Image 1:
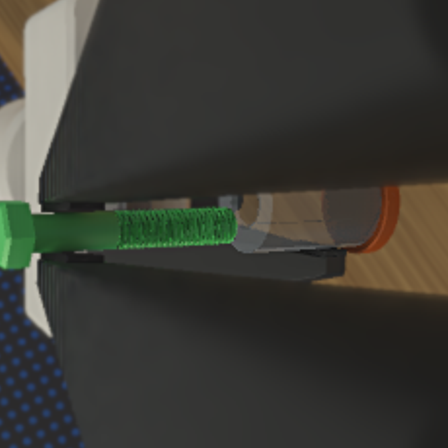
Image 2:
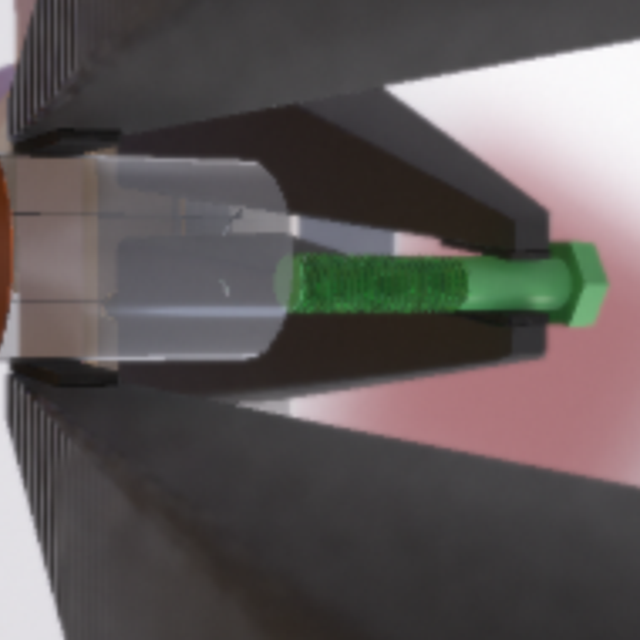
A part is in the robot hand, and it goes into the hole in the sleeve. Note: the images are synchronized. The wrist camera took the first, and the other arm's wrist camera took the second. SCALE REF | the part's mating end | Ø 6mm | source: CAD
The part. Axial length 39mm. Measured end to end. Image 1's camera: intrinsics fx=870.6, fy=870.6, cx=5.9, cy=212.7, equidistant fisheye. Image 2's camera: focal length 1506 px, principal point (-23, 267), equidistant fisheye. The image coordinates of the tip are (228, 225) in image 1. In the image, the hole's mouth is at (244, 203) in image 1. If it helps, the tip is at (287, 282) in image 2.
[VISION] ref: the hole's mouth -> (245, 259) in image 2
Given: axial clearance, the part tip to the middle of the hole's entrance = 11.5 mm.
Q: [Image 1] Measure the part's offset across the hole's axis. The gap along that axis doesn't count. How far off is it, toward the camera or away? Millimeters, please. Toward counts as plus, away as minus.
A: +12.5 mm
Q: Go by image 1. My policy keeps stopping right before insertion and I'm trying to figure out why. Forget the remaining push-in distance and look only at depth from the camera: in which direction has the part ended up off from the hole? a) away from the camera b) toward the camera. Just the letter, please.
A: b
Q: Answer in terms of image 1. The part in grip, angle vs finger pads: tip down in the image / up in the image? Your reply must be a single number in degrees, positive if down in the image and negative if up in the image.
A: -3
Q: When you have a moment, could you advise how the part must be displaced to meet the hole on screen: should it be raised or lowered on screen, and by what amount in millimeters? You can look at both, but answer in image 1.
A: Raised, 3.6 mm
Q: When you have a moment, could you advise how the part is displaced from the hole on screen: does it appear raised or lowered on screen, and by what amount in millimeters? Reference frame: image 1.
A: Lowered, 3.6 mm
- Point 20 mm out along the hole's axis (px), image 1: (146, 206)
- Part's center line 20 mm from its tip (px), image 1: (116, 230)
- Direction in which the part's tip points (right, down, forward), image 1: [0.95, -0.03, 0.30]
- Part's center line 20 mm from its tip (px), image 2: (448, 283)
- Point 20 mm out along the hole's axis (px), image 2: (428, 261)
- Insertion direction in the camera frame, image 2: [-0.95, -0.01, -0.30]
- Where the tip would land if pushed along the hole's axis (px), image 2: (185, 282)
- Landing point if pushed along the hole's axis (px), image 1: (285, 223)
